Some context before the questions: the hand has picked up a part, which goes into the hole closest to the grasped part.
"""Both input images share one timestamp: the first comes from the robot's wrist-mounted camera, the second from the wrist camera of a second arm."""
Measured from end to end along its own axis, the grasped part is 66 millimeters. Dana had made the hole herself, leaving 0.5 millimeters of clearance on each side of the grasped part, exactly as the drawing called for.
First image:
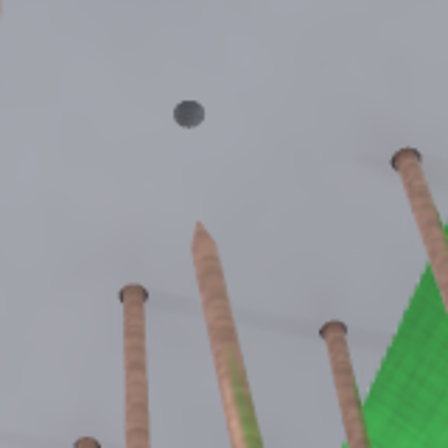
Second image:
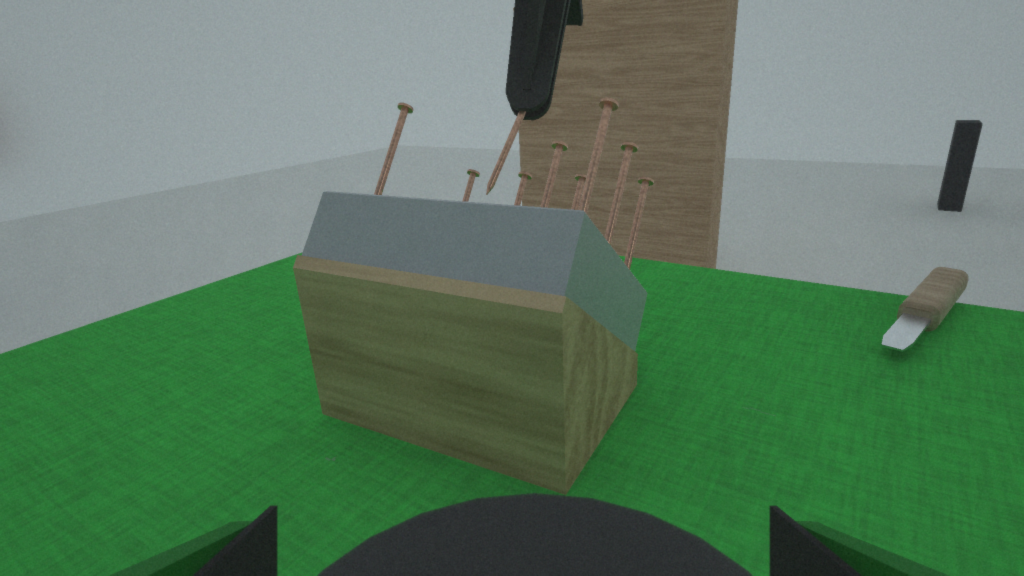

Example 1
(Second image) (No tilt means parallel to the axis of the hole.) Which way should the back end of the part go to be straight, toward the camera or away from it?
Toward the camera, by 3°.
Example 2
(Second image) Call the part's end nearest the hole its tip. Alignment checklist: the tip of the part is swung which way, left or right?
left
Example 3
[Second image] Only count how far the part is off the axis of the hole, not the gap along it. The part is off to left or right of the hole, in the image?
Right
